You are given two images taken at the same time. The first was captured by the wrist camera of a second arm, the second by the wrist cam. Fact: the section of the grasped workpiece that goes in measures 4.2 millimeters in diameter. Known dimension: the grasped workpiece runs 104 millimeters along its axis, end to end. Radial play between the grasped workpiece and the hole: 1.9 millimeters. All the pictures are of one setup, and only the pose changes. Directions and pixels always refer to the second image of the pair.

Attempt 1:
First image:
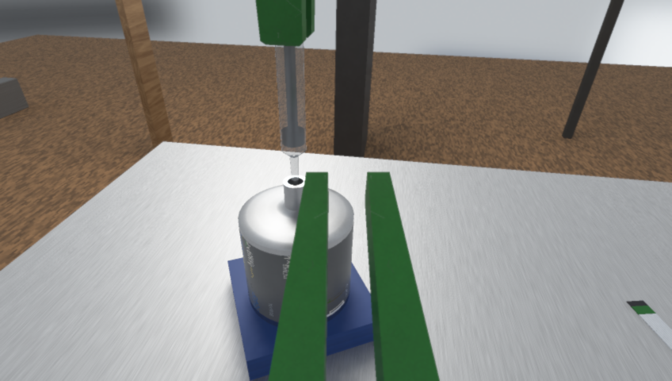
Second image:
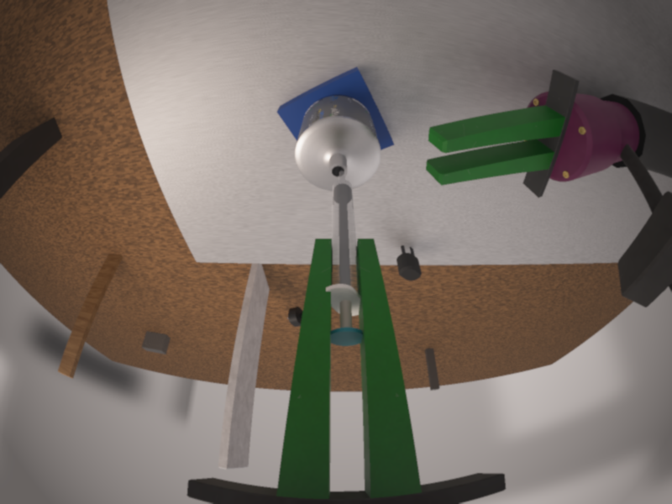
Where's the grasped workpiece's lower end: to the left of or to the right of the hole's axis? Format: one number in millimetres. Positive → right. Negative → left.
2.4
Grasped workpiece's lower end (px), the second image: (342, 173)
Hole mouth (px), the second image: (338, 171)
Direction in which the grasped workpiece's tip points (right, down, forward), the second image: [0.00, -0.75, 0.66]

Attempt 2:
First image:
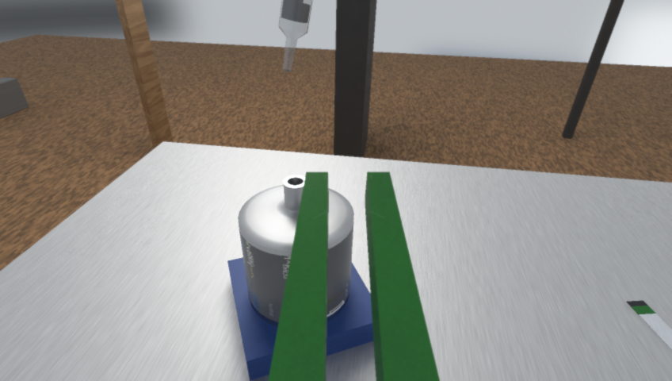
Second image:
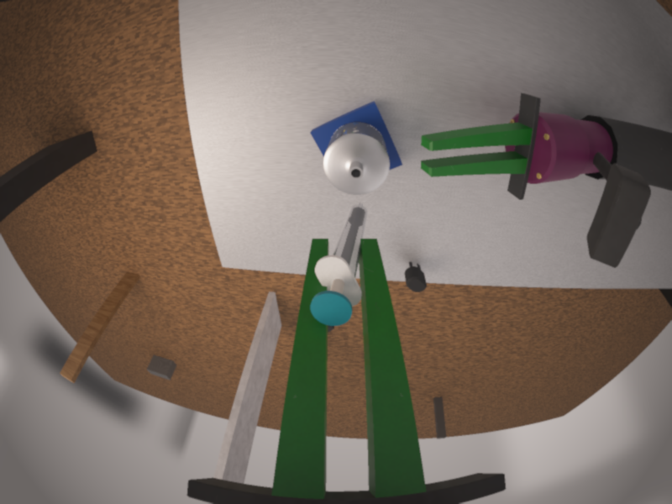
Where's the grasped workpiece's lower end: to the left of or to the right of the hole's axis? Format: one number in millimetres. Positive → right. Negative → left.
4.1
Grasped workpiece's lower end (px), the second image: (360, 205)
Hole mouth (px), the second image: (356, 173)
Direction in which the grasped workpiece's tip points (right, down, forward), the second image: [0.17, -0.46, 0.87]

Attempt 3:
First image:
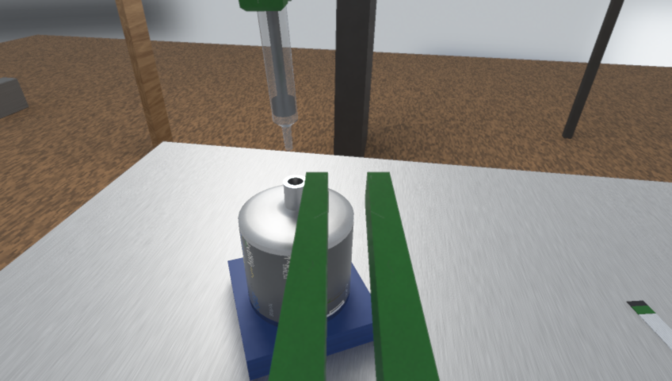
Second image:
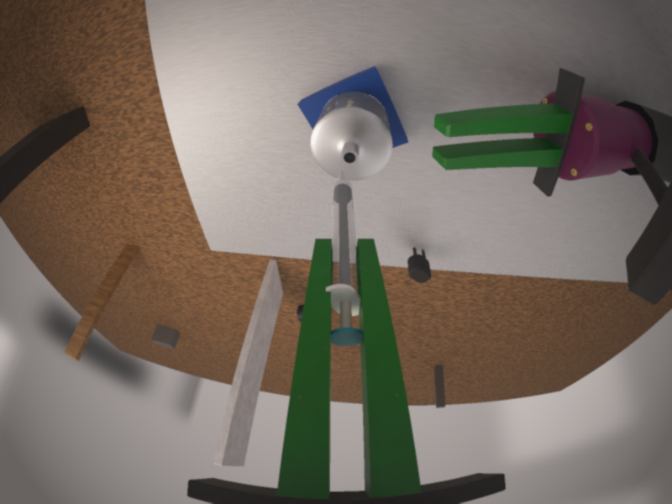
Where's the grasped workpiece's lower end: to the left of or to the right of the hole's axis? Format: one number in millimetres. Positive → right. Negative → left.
-3.3
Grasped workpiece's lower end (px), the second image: (342, 173)
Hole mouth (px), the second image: (349, 157)
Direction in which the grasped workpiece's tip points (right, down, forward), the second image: [0.00, -0.75, 0.66]

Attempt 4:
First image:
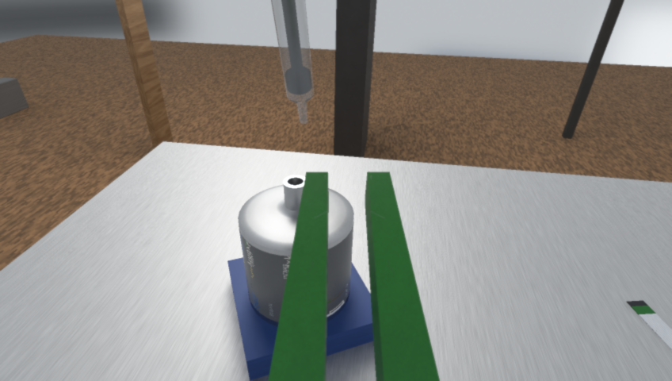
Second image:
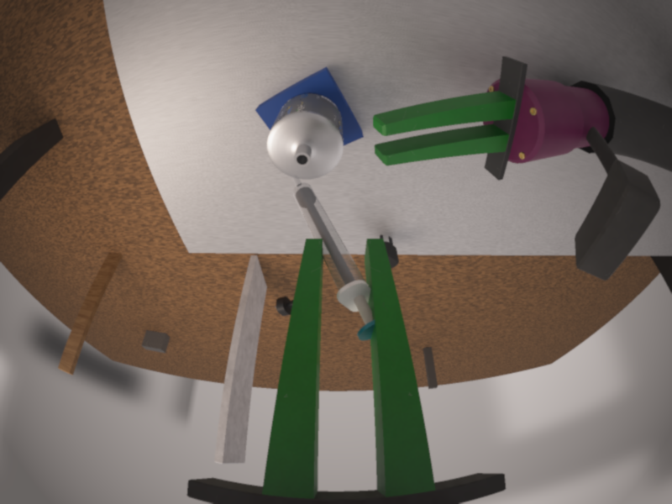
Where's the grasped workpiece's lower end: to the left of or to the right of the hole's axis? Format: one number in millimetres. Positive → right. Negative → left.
-2.0
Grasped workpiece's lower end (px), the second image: (295, 177)
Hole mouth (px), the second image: (302, 159)
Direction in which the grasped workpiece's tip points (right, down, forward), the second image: [-0.37, -0.70, 0.62]

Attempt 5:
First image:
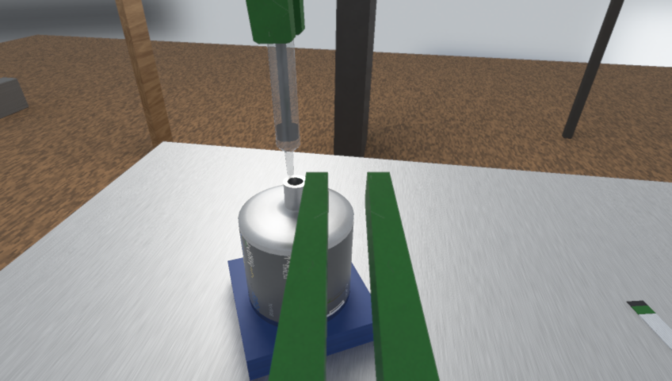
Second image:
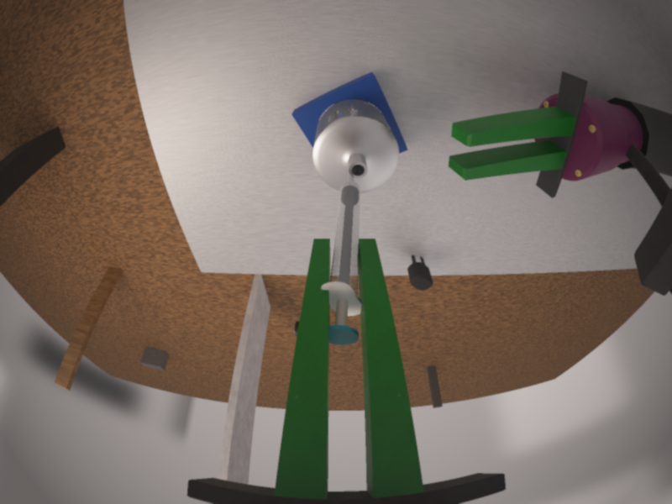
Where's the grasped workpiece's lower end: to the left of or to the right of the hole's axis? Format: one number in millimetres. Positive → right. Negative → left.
-4.5
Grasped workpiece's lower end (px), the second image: (351, 175)
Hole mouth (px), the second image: (358, 170)
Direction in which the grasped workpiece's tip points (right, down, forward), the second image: [0.08, -0.73, 0.68]
